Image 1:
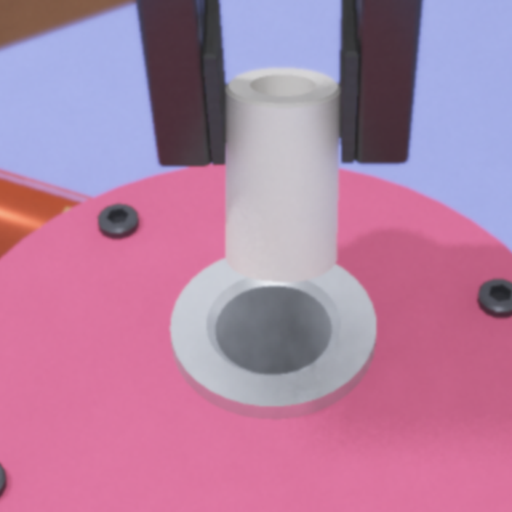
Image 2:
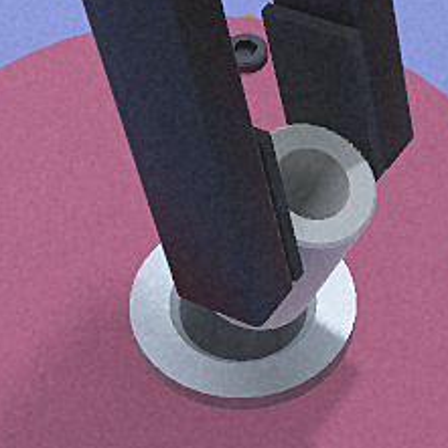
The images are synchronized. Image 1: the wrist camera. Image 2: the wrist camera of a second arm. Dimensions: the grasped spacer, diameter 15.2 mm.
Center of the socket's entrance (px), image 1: (273,322)
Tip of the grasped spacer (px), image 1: (281,257)
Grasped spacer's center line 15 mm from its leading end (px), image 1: (282,155)
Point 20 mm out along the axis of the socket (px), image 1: (271,221)
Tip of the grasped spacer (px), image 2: (254,271)
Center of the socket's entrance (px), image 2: (242,302)
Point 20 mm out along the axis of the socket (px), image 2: (237,205)
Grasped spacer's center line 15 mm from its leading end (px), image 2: (287,221)
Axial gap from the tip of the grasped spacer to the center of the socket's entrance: 10.2 mm
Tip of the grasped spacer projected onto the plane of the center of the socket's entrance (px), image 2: (257,318)
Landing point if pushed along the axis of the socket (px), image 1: (281,306)
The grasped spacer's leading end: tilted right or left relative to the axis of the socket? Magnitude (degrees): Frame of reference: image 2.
16° left
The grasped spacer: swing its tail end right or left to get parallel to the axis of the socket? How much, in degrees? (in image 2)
16° left
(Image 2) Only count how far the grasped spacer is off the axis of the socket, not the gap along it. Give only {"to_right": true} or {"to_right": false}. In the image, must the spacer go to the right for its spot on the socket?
{"to_right": false}
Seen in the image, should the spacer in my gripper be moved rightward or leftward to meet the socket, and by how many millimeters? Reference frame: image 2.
Leftward, 1.7 mm
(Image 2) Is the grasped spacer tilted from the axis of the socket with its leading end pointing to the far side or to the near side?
Far side
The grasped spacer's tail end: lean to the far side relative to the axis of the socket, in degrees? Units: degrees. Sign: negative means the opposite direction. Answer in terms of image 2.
-13
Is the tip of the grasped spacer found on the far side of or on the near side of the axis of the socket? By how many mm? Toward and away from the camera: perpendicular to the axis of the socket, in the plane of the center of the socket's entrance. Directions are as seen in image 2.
2.7 mm to the near side
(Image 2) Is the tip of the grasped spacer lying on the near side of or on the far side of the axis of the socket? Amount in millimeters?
2.7 mm to the near side
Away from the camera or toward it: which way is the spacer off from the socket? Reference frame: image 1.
away
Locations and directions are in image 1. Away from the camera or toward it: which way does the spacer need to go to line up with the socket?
toward
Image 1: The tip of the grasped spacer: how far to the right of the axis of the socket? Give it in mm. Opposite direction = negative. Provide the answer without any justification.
1.2
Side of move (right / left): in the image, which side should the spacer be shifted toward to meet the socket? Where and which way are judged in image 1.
Left
